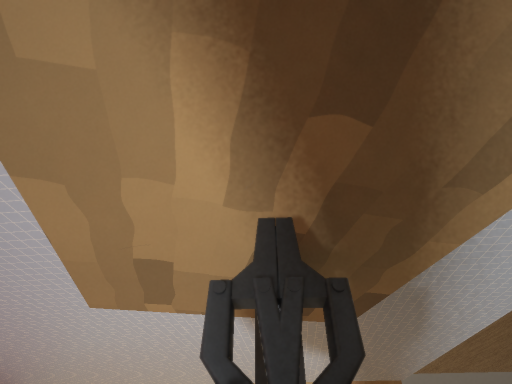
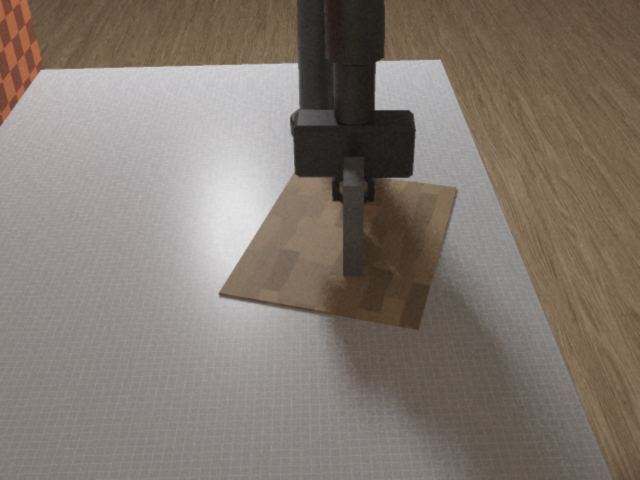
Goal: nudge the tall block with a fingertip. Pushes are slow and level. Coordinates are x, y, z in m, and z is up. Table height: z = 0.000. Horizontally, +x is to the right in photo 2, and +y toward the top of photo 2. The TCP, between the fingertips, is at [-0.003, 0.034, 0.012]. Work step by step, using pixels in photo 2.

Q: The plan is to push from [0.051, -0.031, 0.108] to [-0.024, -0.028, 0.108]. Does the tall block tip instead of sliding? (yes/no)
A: Center of mass: [353, 217]
Path: [408, 173] to [335, 173]
The push is 0.108 m up, and the edge of the base is 0.011 m past the center of mass.
Tipping takes table friction over about 0.1, and most tables have more.
Answer: yes
